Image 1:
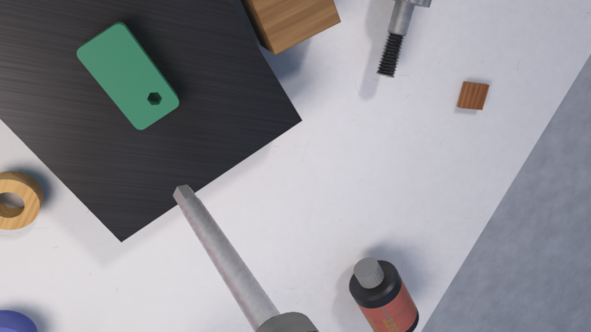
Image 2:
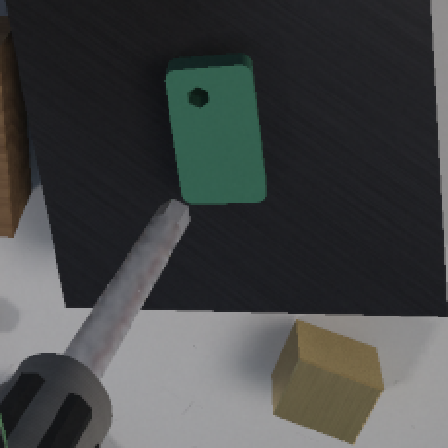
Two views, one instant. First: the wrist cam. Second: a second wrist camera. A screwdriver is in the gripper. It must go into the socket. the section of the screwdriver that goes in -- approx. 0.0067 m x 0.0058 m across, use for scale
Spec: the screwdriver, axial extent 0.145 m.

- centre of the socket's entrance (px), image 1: [154, 98]
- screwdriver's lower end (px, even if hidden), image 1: [182, 192]
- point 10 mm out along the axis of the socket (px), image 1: [155, 104]
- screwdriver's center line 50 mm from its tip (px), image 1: [240, 280]
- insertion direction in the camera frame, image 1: [-0.29, -0.37, 0.88]
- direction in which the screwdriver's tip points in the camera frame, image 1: [-0.47, -0.38, 0.79]
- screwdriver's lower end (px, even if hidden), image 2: [175, 212]
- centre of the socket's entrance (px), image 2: [198, 97]
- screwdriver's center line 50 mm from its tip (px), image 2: [106, 326]
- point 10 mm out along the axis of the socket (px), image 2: [196, 111]
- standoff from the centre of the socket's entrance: 87 mm
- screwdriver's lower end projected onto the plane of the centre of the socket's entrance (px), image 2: [195, 61]
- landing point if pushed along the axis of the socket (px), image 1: [168, 118]
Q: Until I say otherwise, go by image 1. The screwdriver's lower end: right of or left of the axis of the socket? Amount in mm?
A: right, 5 mm
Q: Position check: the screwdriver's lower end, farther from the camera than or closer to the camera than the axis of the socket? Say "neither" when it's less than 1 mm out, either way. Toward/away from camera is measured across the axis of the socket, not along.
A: farther
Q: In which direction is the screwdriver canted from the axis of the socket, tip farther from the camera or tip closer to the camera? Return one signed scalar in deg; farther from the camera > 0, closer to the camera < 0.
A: -3
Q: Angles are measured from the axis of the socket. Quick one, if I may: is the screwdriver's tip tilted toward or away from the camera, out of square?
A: Toward
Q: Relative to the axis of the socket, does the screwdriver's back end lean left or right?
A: right
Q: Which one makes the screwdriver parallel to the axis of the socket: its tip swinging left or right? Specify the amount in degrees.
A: right, 11°
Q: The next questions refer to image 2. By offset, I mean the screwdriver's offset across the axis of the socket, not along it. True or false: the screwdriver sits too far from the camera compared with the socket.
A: False
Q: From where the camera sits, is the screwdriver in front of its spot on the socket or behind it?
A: in front
